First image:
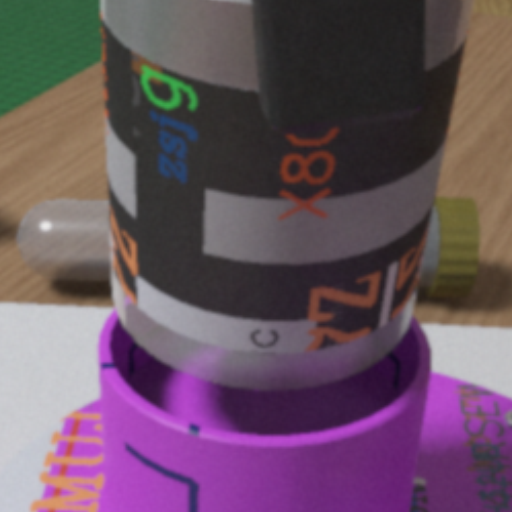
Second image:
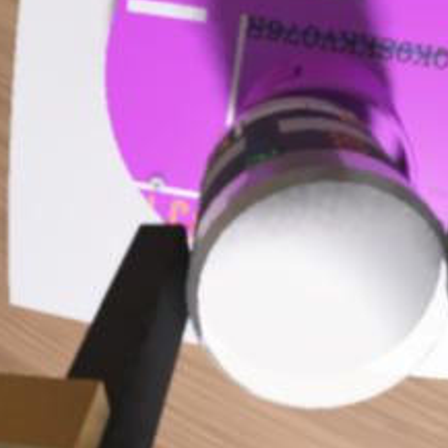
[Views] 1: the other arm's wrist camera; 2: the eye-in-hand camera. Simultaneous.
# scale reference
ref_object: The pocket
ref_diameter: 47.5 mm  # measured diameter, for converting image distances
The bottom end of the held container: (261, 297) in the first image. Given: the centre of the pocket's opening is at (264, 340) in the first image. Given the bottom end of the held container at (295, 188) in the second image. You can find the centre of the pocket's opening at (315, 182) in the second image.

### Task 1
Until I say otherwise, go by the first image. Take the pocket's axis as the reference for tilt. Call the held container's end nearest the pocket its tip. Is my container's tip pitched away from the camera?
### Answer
Yes.
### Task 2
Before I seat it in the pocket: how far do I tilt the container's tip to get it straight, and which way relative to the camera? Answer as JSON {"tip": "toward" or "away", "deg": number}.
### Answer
{"tip": "toward", "deg": 8}
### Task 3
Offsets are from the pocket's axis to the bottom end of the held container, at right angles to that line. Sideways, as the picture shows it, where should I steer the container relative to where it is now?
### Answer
Further right
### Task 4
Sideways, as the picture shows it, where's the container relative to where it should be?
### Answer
Too far left
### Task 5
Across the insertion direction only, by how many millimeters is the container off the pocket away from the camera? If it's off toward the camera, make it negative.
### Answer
+4.6 mm
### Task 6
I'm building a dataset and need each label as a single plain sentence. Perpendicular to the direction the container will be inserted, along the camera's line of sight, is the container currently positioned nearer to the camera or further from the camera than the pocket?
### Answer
It is positioned further from the camera.
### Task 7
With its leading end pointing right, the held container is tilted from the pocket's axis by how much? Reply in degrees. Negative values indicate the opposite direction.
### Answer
-1
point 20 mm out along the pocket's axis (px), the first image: (270, 223)
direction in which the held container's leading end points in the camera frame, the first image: [-0.02, 0.73, 0.68]
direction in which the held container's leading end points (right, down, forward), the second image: [-0.15, -0.21, 0.97]
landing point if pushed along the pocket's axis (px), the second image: (296, 182)
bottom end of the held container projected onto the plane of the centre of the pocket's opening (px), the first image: (260, 323)
